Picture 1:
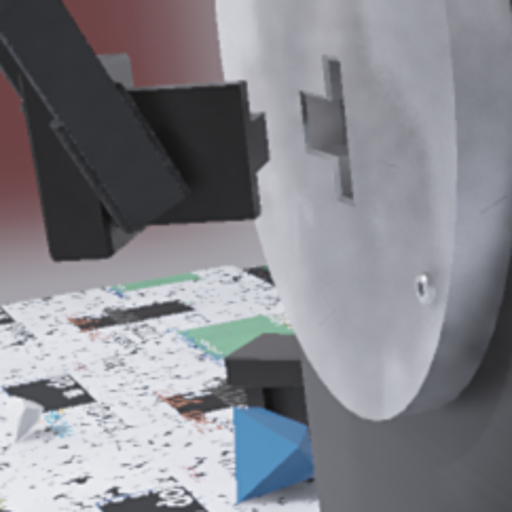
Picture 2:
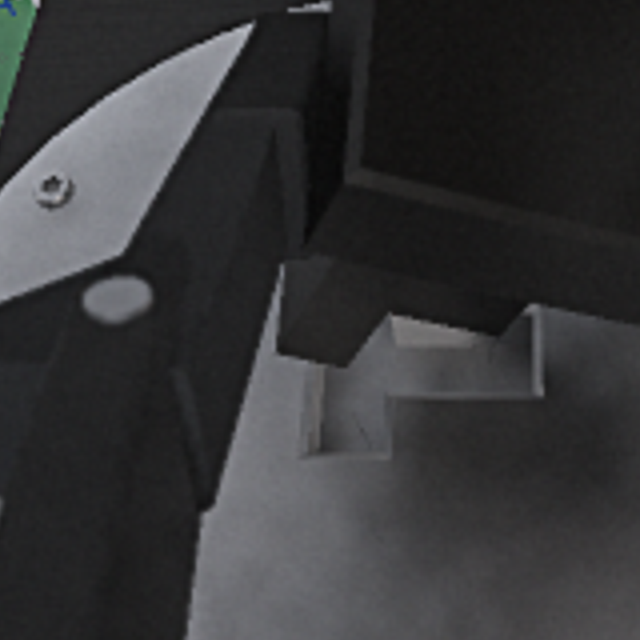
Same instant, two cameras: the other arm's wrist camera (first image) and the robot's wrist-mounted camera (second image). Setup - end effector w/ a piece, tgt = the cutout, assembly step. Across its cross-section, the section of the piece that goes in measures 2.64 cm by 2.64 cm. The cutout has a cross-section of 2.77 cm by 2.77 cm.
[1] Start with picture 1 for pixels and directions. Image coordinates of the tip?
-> (258, 144)
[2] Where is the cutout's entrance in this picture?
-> (323, 127)
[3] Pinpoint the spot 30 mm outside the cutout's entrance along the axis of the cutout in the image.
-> (186, 145)
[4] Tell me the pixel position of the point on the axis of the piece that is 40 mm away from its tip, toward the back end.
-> (70, 155)
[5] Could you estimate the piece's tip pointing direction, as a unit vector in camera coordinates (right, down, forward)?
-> [1.00, -0.04, -0.07]
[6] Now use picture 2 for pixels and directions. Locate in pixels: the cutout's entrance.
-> (423, 350)
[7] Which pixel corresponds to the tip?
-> (394, 276)
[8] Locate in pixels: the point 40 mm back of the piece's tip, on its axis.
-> (541, 74)
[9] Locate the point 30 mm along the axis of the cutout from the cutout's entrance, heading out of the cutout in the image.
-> (402, 215)
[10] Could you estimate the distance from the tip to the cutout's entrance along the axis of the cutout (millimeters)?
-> 15 mm
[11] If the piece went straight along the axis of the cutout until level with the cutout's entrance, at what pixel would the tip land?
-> (405, 341)
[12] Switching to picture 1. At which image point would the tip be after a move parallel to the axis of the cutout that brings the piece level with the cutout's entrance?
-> (328, 135)
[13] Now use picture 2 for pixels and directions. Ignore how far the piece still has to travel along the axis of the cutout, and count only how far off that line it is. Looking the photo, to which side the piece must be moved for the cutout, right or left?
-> Right
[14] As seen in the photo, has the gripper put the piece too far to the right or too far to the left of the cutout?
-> It has put it too far to the left.
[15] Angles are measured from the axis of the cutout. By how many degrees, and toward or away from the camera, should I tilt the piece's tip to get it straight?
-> 6 degrees, toward the camera.
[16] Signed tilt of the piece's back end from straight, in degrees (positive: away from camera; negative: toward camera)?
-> -6°
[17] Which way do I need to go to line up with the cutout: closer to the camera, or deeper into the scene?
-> Closer to the camera.
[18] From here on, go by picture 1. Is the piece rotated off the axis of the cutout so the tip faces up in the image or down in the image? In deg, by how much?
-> down, 4°
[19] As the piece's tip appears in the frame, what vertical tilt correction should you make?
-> Tip tilted up
